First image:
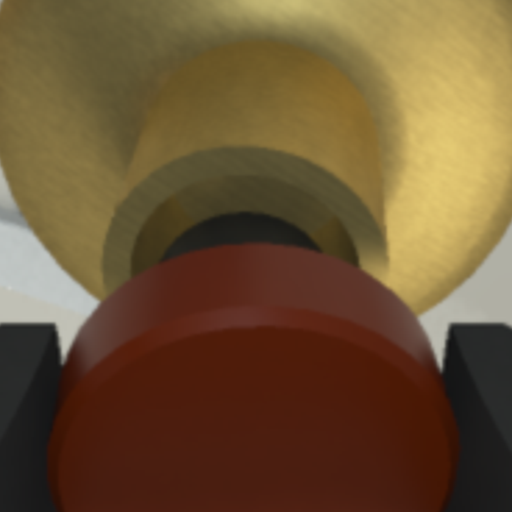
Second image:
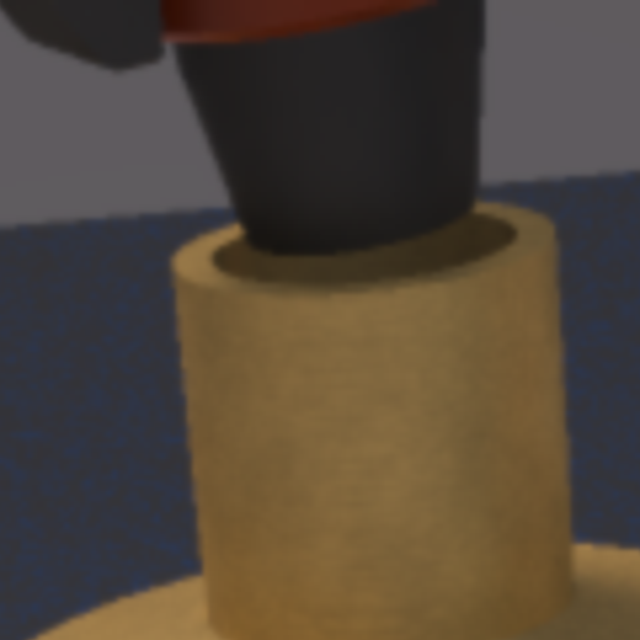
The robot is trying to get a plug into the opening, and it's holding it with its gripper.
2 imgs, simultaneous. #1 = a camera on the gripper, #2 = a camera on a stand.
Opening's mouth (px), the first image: (244, 280)
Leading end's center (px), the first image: (243, 292)
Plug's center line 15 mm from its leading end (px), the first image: (248, 383)
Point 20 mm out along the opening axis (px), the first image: (230, 402)
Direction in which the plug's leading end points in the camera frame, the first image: [-0.04, -0.63, 0.78]
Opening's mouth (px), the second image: (363, 245)
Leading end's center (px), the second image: (361, 217)
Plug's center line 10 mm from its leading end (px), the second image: (339, 87)
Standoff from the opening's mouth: 2.1 mm
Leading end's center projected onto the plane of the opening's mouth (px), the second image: (363, 245)
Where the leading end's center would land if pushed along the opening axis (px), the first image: (244, 281)
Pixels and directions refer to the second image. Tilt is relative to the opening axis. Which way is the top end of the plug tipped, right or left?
It's tipped left.
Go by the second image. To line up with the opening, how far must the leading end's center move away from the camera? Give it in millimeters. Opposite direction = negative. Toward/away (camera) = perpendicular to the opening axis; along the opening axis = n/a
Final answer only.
-0.1
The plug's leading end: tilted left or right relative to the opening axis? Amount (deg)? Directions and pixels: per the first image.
6° left
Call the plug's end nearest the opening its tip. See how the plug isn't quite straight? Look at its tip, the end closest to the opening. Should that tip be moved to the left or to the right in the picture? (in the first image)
Right
